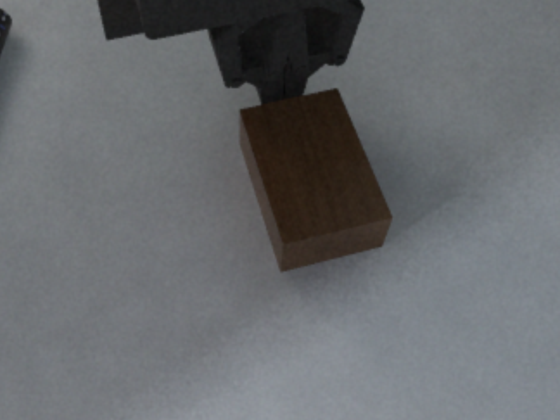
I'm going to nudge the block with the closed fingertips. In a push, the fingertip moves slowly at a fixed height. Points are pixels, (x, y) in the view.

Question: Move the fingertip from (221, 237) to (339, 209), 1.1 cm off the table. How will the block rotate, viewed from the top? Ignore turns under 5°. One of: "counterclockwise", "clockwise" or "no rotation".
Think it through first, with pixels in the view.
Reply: In the view, it goes mostly right.
The center of mass is at (309, 177).
The push's line passes below the center of mass.
Pushing right, below the center of mass, turns it counterclockwise.
Answer: counterclockwise
